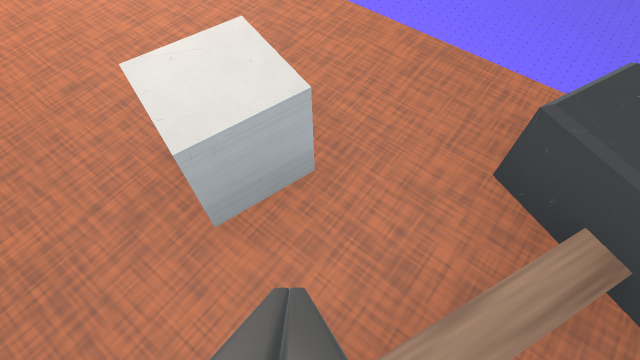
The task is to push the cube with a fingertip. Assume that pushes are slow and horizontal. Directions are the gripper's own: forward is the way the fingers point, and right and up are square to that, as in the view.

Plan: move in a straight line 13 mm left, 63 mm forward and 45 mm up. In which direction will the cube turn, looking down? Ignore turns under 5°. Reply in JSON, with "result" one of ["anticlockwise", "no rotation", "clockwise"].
{"result": "anticlockwise"}

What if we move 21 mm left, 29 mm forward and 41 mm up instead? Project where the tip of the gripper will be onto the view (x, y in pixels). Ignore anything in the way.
(226, 133)

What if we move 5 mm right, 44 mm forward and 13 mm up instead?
(311, 193)
